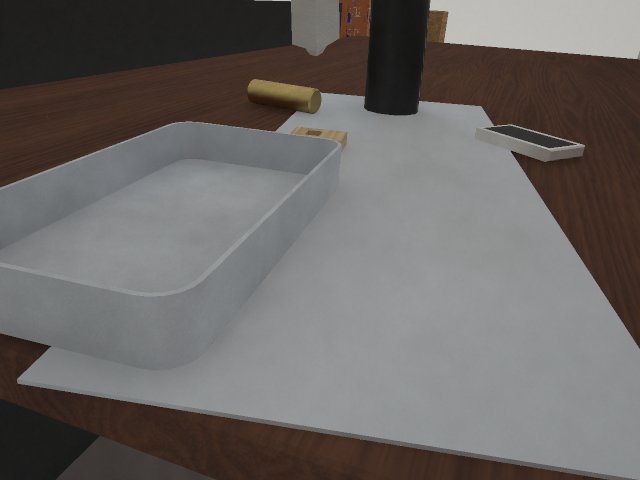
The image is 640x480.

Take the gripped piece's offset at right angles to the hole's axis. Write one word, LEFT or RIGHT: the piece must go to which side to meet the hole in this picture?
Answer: RIGHT
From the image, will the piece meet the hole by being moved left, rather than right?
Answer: No
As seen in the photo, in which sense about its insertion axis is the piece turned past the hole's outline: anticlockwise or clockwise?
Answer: clockwise
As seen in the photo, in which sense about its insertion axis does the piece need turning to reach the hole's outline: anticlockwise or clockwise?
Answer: anticlockwise
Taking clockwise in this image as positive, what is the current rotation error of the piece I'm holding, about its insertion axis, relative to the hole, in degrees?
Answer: +25°
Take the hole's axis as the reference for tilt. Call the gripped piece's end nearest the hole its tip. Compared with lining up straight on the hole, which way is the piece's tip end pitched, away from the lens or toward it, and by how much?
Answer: Away from the lens, 19°
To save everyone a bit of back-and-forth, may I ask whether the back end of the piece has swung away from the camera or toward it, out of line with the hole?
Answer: Toward
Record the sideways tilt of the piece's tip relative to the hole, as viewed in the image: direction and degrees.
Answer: Right, 4°
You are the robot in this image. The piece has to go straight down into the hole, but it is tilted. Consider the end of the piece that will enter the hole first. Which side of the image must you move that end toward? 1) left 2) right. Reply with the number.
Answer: 1
